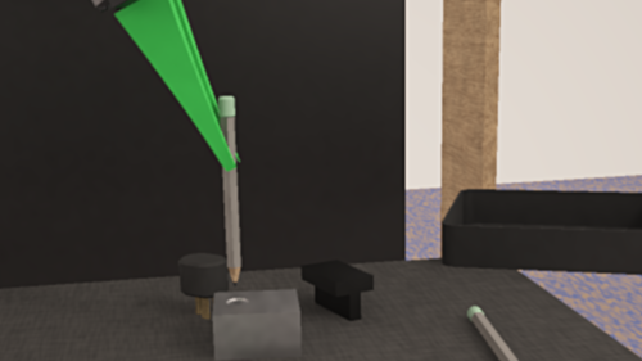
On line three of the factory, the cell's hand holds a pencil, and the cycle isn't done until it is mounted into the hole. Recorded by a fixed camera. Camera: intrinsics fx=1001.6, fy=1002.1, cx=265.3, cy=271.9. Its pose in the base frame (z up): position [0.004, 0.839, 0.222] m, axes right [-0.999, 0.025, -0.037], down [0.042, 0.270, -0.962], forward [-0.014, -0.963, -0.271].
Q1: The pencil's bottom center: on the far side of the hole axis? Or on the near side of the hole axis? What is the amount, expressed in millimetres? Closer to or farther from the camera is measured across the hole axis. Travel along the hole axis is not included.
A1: Unclear from this view: somewhere between 7 mm to the near side and 5 mm to the far side. A closer look or another angle would help.

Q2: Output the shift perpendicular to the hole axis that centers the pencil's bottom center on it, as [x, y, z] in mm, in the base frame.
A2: [-1.1, 0.4, 0.0]

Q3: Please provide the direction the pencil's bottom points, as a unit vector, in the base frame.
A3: [0.00, -0.01, -1.00]

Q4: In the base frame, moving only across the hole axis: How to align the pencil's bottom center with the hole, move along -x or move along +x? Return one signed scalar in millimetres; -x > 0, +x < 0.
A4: 1
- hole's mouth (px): [237, 301]
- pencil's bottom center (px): [235, 286]
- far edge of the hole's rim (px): [237, 298]
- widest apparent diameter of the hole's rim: 19 px
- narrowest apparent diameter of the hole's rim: 6 px
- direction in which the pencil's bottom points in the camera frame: [0.04, 0.96, 0.28]
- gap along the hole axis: 10 mm
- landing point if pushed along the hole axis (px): [235, 301]
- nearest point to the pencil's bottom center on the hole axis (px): [237, 286]
